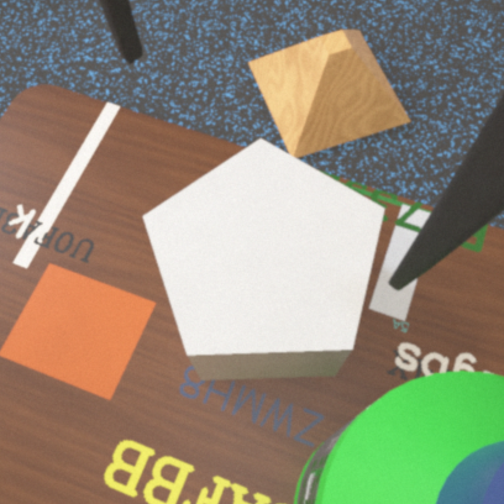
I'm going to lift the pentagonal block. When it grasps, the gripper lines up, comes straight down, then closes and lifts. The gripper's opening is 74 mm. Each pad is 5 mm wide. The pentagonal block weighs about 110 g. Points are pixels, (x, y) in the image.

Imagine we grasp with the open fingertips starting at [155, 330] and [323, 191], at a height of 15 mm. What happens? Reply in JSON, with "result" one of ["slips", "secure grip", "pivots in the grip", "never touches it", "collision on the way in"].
{"result": "secure grip"}
